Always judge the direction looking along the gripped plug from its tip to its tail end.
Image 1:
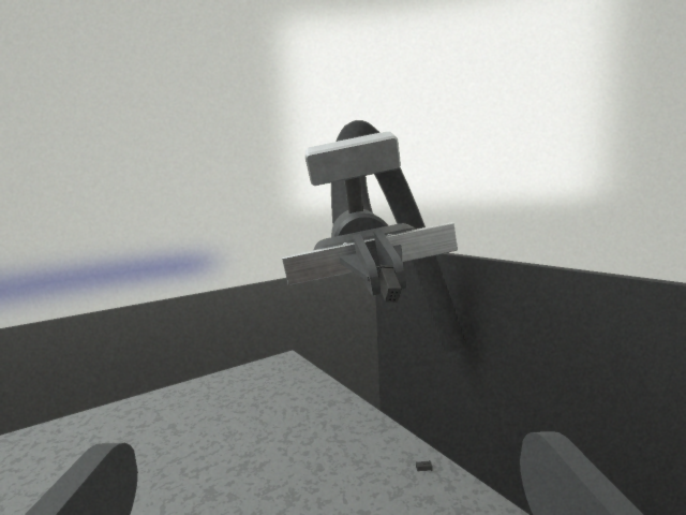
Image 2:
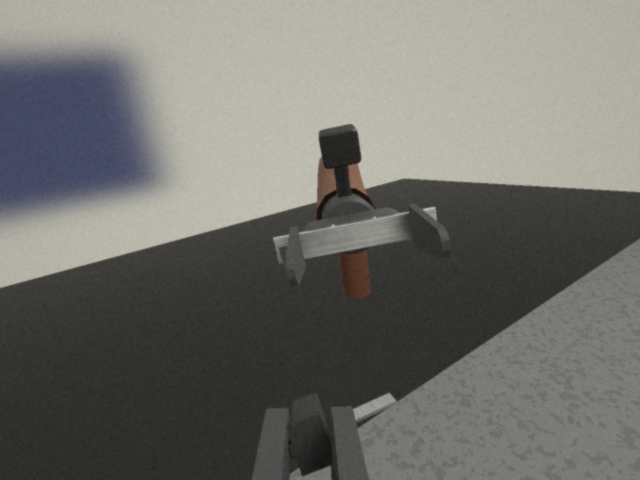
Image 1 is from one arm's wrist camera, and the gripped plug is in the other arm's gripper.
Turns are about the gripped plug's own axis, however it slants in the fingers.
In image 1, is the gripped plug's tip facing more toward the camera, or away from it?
toward
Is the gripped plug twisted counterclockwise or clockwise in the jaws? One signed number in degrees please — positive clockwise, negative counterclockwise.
18.2
